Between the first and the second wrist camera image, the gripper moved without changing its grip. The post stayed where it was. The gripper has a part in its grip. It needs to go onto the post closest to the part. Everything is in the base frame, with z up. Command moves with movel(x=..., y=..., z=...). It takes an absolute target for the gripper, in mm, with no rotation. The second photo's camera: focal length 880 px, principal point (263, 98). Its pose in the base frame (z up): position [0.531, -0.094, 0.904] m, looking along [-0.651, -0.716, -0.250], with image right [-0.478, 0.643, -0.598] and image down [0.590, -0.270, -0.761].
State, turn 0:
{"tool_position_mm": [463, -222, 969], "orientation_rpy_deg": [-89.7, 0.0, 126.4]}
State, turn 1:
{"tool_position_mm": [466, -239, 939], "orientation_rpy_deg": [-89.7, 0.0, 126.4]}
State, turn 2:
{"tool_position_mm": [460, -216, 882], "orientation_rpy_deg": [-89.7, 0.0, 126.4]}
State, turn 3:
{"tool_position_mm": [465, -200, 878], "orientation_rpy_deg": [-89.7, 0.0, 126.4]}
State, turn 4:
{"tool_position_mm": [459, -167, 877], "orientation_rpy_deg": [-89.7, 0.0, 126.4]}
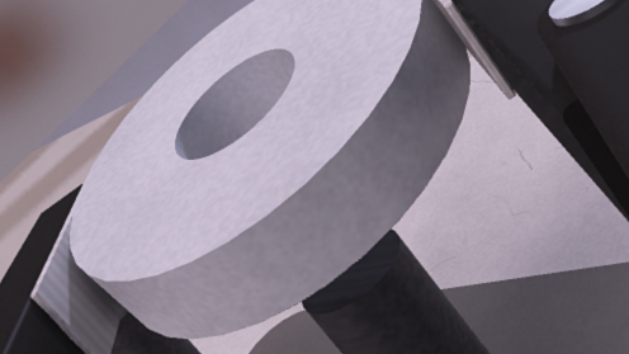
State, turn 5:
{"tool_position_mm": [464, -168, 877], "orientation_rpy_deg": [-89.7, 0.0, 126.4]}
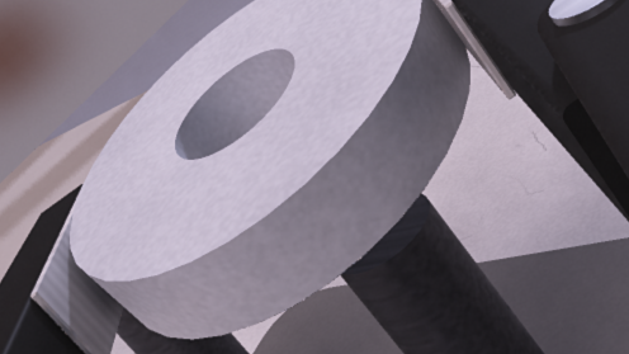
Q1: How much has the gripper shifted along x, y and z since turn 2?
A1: [4, 48, -5]
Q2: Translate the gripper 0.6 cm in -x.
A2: movel(x=458, y=-168, z=877)
